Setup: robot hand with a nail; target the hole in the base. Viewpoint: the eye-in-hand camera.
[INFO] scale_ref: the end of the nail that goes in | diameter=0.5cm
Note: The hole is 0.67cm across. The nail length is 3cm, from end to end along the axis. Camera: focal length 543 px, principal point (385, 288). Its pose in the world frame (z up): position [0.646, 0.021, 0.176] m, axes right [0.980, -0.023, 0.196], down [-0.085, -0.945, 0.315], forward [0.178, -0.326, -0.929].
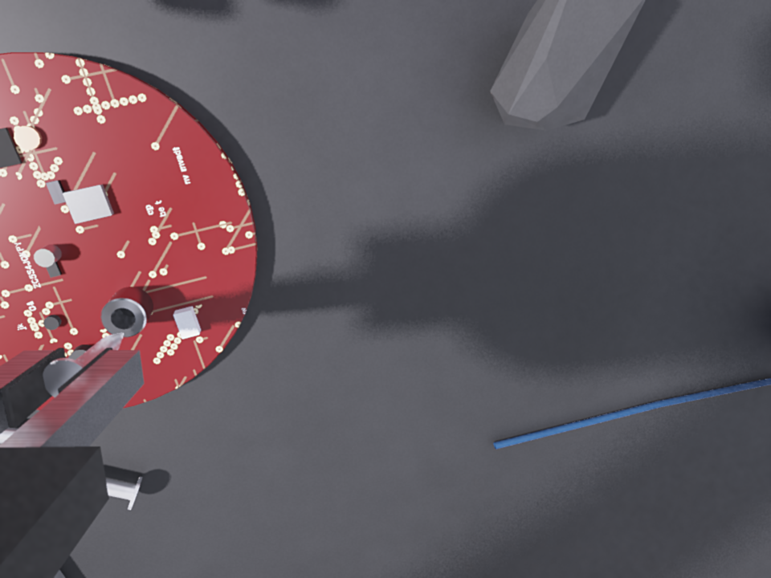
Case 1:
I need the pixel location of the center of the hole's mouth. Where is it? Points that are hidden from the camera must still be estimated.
(123, 318)
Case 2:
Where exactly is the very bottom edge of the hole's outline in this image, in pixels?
(124, 329)
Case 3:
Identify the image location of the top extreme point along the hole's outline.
(121, 307)
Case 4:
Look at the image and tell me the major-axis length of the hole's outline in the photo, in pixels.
25 px
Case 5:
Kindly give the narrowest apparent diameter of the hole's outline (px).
21 px
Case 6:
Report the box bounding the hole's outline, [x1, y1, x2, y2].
[110, 307, 135, 329]
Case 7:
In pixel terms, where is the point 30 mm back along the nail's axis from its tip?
(66, 381)
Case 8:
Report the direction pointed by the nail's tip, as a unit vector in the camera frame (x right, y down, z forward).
[-0.02, -0.29, 0.96]
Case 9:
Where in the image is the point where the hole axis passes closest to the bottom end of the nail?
(121, 321)
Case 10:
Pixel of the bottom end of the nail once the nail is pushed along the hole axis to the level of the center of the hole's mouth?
(124, 330)
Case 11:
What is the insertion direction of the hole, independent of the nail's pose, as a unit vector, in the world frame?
[0.00, 0.00, -1.00]
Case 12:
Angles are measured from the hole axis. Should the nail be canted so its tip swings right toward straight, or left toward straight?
Left
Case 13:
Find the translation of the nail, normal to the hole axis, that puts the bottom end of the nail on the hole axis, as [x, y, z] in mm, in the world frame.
[0.2, 3.7, 0.0]
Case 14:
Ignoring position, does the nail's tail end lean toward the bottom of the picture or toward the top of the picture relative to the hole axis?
up
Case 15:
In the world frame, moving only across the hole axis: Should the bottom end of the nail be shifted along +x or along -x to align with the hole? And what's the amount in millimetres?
0 mm
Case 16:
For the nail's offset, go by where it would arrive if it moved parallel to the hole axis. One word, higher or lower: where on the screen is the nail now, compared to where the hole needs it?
lower
